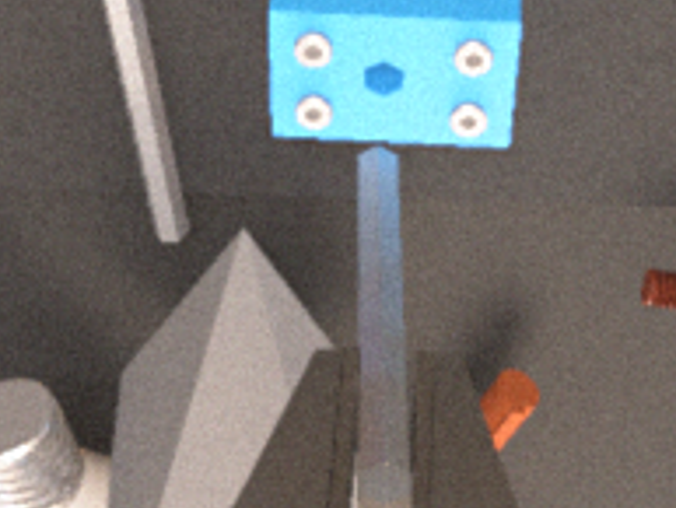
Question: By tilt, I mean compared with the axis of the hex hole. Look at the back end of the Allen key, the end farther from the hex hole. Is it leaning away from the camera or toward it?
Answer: Toward it
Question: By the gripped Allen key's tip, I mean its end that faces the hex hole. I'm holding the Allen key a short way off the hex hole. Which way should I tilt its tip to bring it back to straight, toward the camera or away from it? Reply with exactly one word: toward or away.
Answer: toward
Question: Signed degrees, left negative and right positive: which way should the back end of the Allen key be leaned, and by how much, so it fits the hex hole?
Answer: -2.8°
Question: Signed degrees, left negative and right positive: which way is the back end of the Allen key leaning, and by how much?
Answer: +2.8°
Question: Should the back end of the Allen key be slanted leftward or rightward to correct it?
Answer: It should be slanted leftward.
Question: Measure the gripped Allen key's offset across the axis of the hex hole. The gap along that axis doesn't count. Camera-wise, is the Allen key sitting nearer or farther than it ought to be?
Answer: farther
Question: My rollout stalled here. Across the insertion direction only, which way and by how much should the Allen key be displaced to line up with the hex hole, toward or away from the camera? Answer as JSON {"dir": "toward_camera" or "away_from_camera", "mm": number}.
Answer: {"dir": "toward_camera", "mm": 2}
